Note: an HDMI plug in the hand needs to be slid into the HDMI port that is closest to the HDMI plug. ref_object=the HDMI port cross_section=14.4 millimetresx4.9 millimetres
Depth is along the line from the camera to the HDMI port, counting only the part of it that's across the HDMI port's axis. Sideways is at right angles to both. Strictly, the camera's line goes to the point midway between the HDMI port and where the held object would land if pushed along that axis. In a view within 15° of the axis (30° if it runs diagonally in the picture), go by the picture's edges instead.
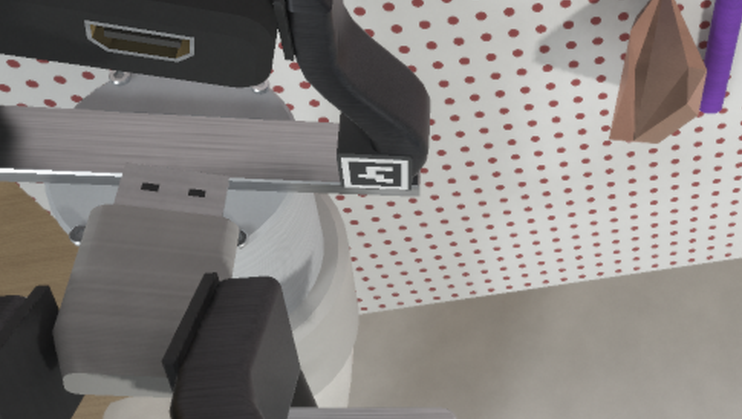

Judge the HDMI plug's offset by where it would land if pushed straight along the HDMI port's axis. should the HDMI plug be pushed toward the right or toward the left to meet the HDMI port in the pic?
toward the left
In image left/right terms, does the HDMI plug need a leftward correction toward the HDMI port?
Yes
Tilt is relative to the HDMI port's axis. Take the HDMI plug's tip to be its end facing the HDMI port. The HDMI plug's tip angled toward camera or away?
away
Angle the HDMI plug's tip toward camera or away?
toward
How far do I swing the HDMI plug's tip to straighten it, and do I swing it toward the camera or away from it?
4°, toward the camera
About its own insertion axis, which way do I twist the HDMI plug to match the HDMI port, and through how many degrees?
Counterclockwise, through 3 degrees.
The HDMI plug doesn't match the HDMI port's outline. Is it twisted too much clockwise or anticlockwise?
clockwise
